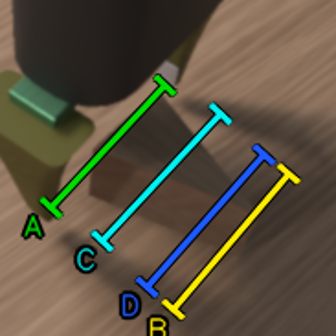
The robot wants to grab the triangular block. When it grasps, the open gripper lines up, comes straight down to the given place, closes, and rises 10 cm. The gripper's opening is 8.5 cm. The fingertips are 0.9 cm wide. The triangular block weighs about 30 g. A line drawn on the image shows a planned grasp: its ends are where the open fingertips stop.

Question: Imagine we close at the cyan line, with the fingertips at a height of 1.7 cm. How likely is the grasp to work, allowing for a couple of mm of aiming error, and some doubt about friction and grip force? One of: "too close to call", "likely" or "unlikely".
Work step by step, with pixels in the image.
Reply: Open fingertips: (102, 241) and (220, 113)
Way in: clear.
The fingers overlap it by 2.0 cm from their tips.
Width at the pads: 2.9 cm
Once gripped, the pads press on it about 15° from head-on.
Weight: about 30 g
Center of mass: (162, 173), 0.1 cm horizontally from the middle of where it's gripped
The pads can hold that.
Answer: likely
